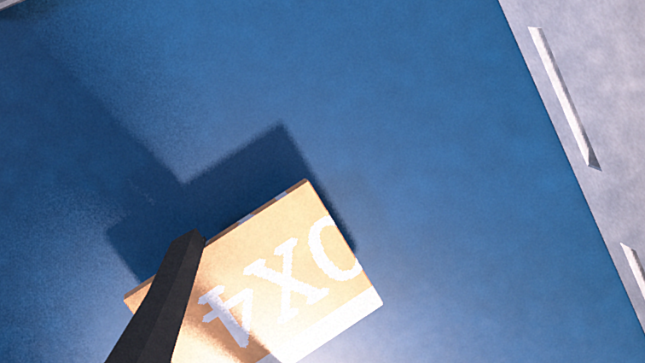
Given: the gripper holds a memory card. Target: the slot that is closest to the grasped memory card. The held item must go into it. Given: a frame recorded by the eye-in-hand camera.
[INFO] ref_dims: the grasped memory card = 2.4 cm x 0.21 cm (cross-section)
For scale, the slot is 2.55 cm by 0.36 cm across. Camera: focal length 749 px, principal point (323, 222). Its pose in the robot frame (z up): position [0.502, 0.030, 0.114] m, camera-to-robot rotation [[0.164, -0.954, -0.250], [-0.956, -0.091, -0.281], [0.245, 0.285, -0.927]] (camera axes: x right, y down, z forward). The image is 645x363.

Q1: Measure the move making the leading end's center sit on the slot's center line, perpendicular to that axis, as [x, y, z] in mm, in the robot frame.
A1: [-0.2, -0.2, -0.4]

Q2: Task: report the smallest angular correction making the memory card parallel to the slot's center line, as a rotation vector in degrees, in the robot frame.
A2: [0, 0, 0]

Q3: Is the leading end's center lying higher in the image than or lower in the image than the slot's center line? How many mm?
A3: 0.0 mm
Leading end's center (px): (345, 242)
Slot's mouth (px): (565, 100)
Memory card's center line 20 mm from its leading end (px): (236, 314)
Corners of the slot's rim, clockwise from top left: (529, 28), (541, 29), (600, 169), (587, 165)
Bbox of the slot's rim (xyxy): [529, 28, 600, 169]
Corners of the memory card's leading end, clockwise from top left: (305, 177), (308, 180), (383, 303), (379, 298)
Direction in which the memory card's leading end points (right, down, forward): [0.84, -0.54, 0.05]
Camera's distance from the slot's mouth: 12.6 cm
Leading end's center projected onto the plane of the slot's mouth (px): (566, 100)
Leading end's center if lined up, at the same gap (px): (345, 243)
